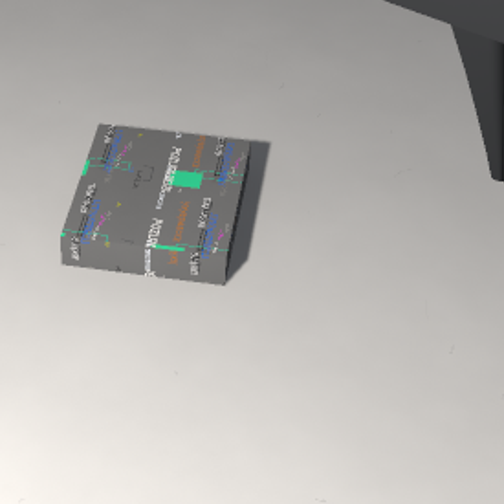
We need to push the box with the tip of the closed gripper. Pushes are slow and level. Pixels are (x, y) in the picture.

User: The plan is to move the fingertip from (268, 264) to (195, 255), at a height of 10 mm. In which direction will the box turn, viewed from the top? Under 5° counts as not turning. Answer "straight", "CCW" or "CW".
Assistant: CW

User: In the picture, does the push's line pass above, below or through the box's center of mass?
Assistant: Below it

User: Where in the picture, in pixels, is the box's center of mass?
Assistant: (158, 200)

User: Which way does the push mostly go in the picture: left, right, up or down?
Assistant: left
